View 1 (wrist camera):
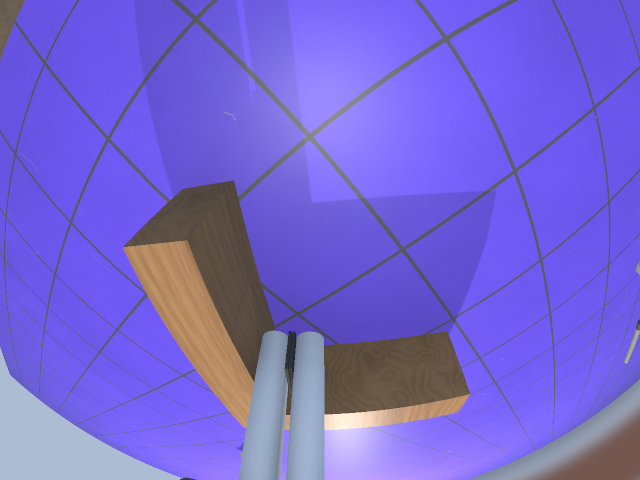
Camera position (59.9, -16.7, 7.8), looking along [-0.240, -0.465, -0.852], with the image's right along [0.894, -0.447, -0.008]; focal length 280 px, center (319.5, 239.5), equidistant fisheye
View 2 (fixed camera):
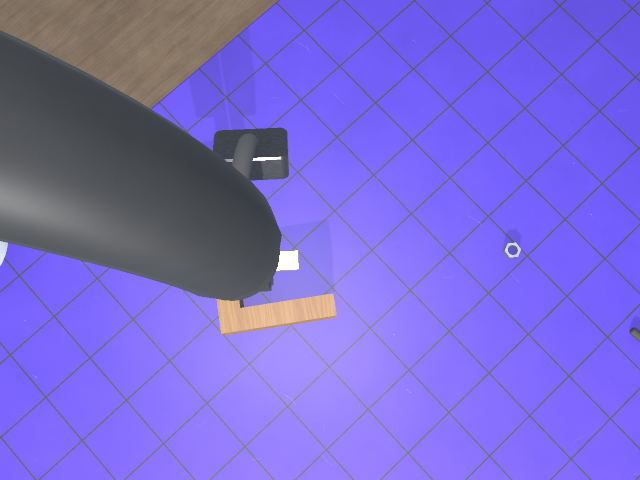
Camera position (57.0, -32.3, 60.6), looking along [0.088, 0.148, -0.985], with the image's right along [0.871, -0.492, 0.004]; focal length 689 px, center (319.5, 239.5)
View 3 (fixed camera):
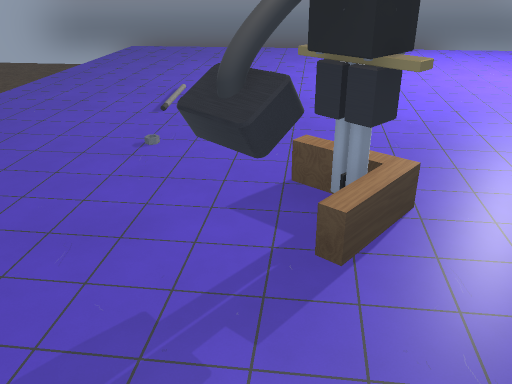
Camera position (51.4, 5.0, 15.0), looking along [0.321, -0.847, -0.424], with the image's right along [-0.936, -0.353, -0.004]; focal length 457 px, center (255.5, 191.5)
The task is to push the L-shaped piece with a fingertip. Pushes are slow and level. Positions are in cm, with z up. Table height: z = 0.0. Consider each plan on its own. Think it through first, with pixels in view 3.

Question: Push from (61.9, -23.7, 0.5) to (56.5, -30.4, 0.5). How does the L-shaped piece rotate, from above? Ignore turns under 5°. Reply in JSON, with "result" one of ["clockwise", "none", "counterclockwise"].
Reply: Center of mass: (356, 187)
Path: (261, 194) to (350, 171)
Looking along the push, its line passes 4.7 cm left of the center of mass.
Pushing on the left turns it clockwise.
Answer: {"result": "clockwise"}

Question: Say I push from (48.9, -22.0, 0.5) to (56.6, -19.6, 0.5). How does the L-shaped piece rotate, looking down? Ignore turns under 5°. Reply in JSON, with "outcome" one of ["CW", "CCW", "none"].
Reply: Center of mass: (356, 187)
Path: (448, 236) to (317, 233)
Looking along the push, its line passes 4.3 cm left of the center of mass.
Pushing on the left turns it clockwise.
Answer: {"outcome": "CW"}

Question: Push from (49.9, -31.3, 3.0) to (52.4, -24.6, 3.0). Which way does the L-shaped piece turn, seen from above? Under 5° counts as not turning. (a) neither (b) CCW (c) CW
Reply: Center of mass: (356, 187)
Path: (440, 149) to (399, 177)
Looking along the push, its line passes 2.6 cm left of the center of mass.
Pushing on the left turns it clockwise.
Answer: c

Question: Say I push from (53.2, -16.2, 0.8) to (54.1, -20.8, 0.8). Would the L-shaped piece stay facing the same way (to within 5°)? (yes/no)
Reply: Center of mass: (356, 187)
Path: (363, 269) to (360, 227)
Looking along the push, its line passes 0.2 cm right of the center of mass.
The fingertip meets that side 59° from head-on, so it slides along it, and the force ends up left of the center of mass.
That turns it clockwise.
Answer: no

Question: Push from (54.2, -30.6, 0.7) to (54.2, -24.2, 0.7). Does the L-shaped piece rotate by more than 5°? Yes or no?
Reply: Center of mass: (356, 187)
Path: (378, 172) to (367, 205)
Looking along the push, its line passes 0.9 cm left of the center of mass.
Pushing on the left turns it clockwise.
Answer: Yes
